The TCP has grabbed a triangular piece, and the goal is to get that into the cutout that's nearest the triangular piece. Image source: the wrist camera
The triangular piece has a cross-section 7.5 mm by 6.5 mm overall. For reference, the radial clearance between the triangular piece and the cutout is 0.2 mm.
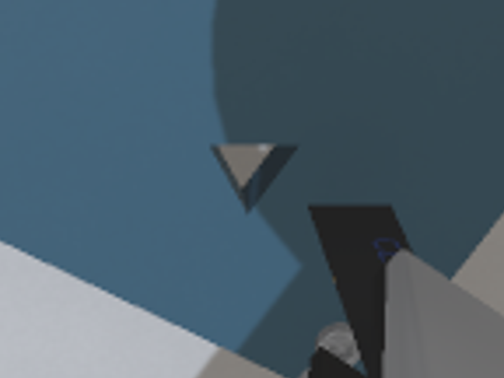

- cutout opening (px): (252, 168)
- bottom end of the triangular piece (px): (346, 226)
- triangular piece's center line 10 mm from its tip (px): (369, 285)
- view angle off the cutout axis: 33°
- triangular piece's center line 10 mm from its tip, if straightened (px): (369, 297)
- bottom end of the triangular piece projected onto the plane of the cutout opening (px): (337, 198)
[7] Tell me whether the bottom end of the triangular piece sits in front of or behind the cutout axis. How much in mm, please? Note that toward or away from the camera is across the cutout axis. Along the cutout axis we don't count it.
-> 6 mm behind
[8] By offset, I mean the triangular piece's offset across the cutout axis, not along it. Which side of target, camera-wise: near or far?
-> Far.
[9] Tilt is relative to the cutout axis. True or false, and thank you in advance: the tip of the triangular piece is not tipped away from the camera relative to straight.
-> False
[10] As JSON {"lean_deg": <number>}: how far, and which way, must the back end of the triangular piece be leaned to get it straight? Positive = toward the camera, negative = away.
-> {"lean_deg": -6}
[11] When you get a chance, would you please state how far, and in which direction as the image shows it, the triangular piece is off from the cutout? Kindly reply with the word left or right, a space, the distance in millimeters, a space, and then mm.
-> right 6 mm
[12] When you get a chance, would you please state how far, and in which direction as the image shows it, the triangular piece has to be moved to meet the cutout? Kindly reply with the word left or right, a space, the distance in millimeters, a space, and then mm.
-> left 6 mm
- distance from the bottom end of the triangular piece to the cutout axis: 9 mm
